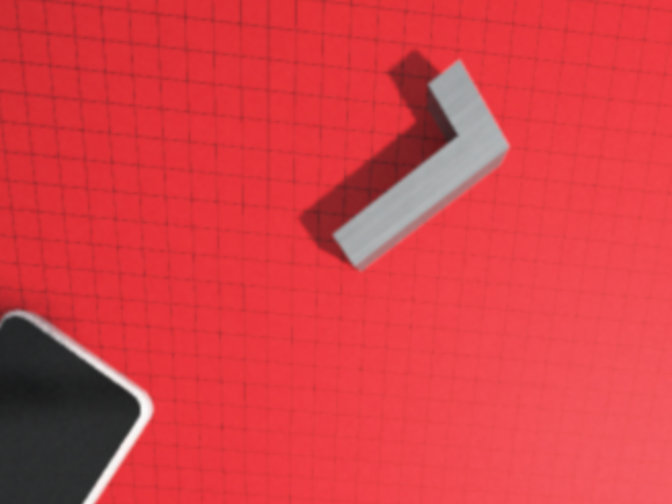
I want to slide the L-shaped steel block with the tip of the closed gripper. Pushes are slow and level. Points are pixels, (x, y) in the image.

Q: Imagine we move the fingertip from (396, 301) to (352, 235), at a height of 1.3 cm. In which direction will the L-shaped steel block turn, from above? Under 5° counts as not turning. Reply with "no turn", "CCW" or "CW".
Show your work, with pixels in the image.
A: In the image, it goes mostly up.
The center of mass is at (427, 180).
The push's line passes left of the center of mass.
Pushing up, left of the center of mass, turns it clockwise.
Answer: CW
